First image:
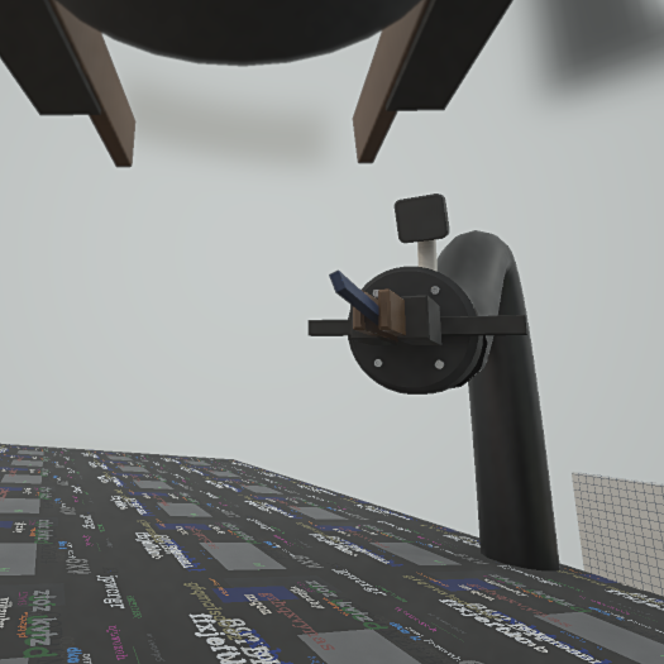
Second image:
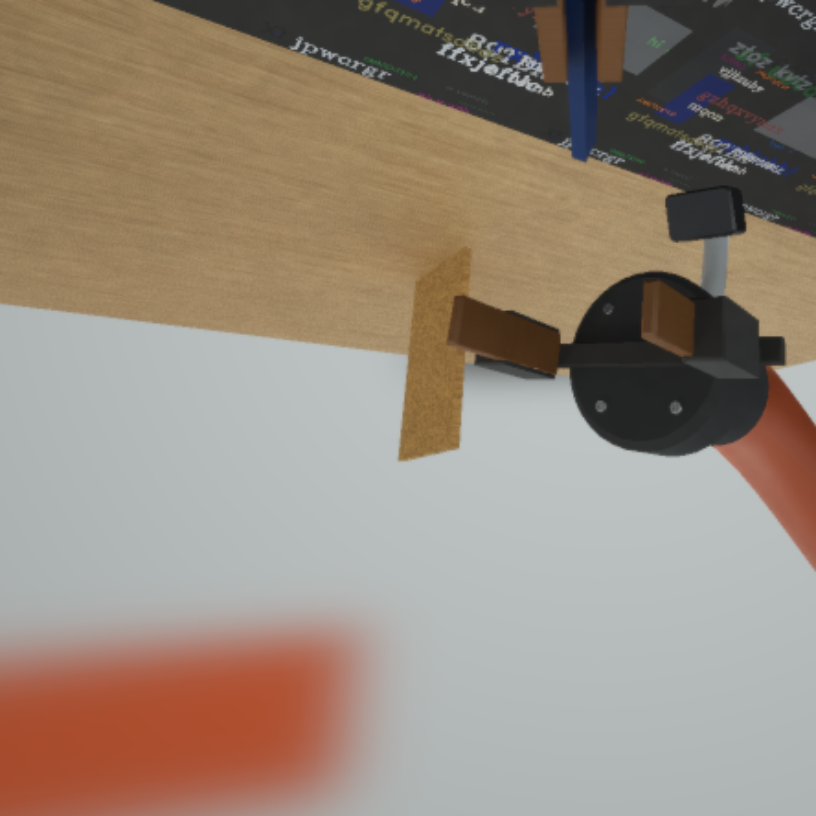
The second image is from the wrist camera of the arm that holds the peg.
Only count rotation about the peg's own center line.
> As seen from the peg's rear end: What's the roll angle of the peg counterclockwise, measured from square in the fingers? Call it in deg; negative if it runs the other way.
-23

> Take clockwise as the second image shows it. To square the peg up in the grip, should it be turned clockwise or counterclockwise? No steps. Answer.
Counterclockwise

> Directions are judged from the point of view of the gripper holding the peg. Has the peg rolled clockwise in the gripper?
Yes

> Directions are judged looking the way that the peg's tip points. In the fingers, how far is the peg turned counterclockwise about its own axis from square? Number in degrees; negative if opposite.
-23
